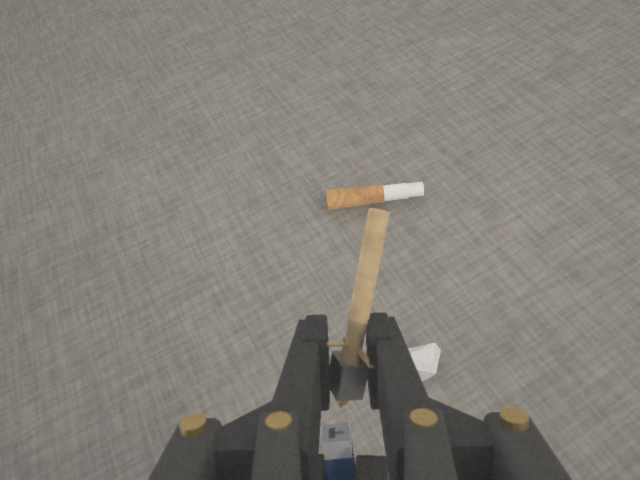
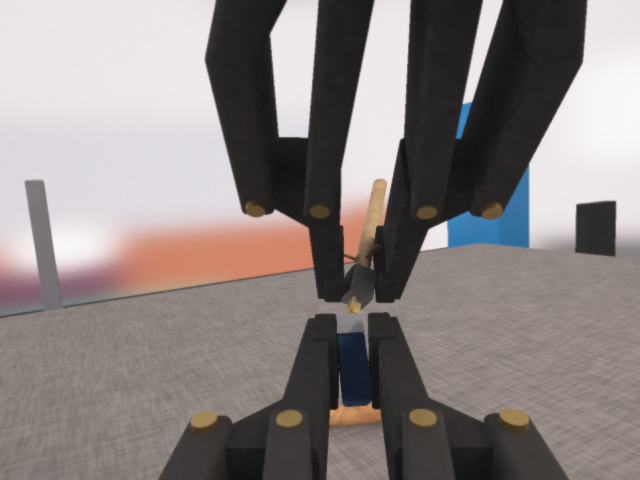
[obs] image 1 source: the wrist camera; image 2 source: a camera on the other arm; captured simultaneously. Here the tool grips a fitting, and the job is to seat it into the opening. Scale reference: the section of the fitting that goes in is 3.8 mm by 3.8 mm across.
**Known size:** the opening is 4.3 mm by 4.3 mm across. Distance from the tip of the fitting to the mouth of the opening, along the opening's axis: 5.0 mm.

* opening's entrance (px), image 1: [335, 432]
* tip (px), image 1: [341, 404]
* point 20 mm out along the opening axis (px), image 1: [326, 368]
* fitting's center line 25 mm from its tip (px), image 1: [357, 325]
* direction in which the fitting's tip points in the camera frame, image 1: [-0.16, 0.96, 0.24]
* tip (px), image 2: [353, 312]
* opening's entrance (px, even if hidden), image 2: [348, 320]
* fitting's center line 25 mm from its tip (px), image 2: [366, 249]
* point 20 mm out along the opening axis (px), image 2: [341, 263]
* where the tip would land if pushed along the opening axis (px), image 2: [354, 327]
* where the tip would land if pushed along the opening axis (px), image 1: [343, 419]
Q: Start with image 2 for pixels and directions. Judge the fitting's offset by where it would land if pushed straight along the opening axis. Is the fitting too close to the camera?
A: No.
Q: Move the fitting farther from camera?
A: No
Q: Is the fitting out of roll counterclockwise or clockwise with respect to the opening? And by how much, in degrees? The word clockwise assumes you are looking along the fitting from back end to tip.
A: 20° counterclockwise
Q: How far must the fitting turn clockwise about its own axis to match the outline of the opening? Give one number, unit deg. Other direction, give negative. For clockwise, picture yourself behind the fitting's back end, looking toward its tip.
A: +20
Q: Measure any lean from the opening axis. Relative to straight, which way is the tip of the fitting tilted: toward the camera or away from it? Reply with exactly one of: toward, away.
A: toward
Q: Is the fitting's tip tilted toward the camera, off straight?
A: Yes.
